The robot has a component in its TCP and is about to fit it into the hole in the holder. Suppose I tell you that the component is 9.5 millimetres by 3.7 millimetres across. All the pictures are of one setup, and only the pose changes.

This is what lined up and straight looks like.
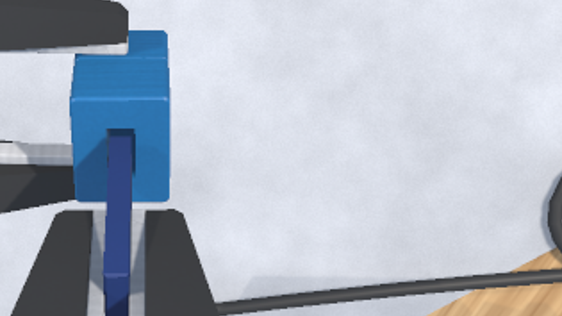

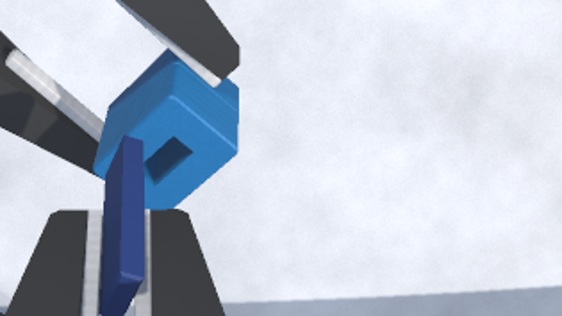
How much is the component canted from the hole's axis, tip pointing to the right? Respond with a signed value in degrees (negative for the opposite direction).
-6
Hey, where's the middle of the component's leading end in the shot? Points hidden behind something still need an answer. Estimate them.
[124, 156]
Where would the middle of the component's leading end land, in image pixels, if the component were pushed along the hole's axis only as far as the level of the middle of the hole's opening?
[129, 132]

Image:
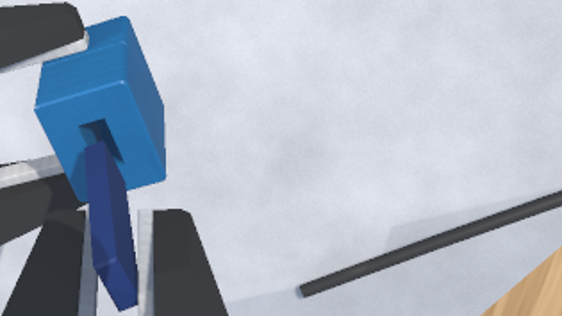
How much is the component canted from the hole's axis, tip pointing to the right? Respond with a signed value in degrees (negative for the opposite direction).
-5
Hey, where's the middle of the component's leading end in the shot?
[104, 163]
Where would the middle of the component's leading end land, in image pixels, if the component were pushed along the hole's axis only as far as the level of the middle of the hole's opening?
[105, 153]
